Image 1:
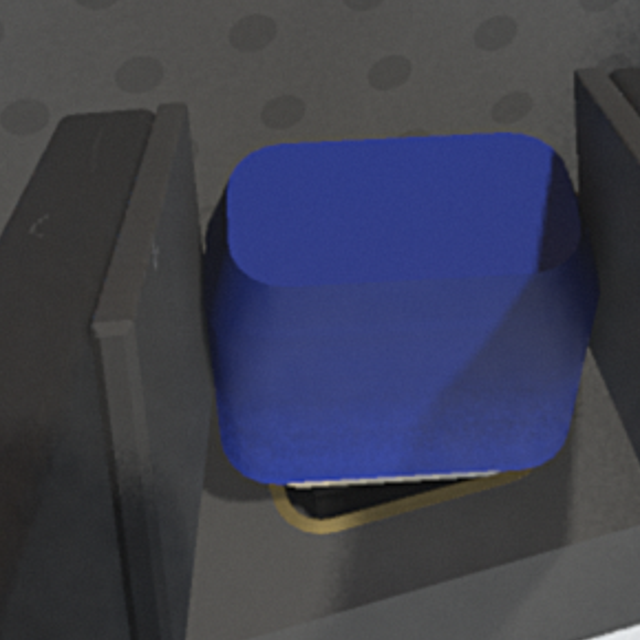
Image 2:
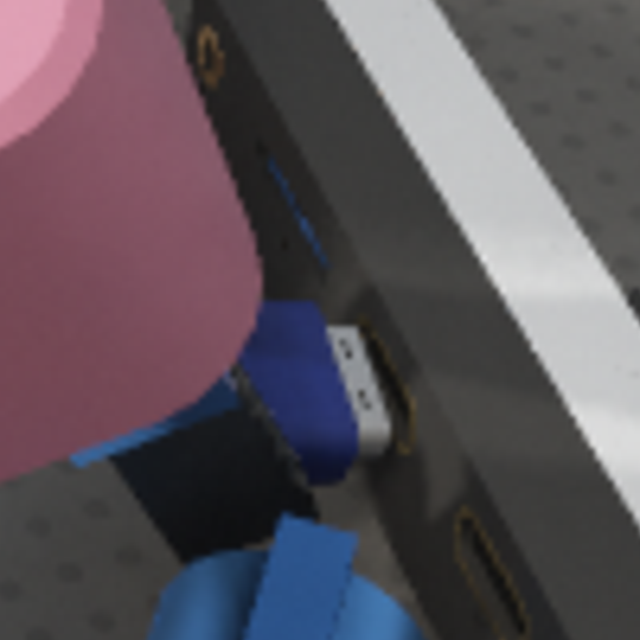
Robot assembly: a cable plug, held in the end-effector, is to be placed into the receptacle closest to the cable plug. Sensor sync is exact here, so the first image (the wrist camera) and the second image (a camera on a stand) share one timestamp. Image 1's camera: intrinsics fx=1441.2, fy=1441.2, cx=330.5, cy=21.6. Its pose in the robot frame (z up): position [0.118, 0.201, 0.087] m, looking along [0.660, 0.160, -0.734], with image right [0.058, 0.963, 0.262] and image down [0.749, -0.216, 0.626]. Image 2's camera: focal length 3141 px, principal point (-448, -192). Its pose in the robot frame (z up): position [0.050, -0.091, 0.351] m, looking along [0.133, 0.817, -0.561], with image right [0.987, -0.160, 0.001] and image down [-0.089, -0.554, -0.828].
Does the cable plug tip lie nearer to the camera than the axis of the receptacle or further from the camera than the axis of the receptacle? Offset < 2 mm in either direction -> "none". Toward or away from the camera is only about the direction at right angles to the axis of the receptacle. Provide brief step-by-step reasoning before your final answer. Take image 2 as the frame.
Image 2: tip at (366, 390), receptacle at (384, 384)
Image 1: tip at (390, 436), receptacle at (404, 449)
Let g be the gap along the axis, d the offset away from image 2's camera, and s the offset downward in image 2
s ≈ 0.6 mm
In image 2 it looks 2.7 mm out along the axis: 0.93 g + 0.36 d = 2.7
In image 1 it looks 1.0 mm out along the axis: 0.53 g + 0.75 d + 0.4 s = 1.0
Solving: g = 3.5 mm, d = -1.4 mm
Answer: none
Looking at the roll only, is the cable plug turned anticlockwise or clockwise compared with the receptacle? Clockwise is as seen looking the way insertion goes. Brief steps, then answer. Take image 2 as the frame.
Across its tip, its midline runs from (346, 332) to (386, 449)
Matched to the receptacle, that would run from (342, 342) to (390, 440)
So it's rolled about 12° clockwise
Answer: Clockwise
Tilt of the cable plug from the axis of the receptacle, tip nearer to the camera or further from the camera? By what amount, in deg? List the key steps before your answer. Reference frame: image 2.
If it were straight, the cable plug would be seen about 69° from end-on
It's seen about 67° from end-on
Its tail end leans 69 - 67 = 2° nearer to the camera, so its tip points further from the camera
Answer: Further, 2°
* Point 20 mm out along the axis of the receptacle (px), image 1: (397, 300)
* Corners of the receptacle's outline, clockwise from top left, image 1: (270, 439), (504, 376), (541, 460), (295, 529)
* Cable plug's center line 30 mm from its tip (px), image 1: (401, 215)
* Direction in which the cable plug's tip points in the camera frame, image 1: [0.00, 0.70, 0.72]
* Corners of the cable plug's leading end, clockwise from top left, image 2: (354, 317), (394, 433), (377, 464), (338, 348)
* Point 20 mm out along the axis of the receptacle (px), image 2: (253, 399)
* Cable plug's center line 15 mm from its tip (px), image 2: (268, 392)
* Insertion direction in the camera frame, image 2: [0.99, -0.09, 0.13]
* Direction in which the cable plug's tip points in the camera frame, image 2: [0.99, 0.00, 0.16]
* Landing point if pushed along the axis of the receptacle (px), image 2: (387, 387)
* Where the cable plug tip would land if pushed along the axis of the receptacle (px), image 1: (391, 459)
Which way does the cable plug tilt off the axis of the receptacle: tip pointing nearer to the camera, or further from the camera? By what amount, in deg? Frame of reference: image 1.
Further, 5°
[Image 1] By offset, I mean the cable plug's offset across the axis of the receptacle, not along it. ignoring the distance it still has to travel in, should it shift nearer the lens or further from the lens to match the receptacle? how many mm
further from the lens, 0.9 mm
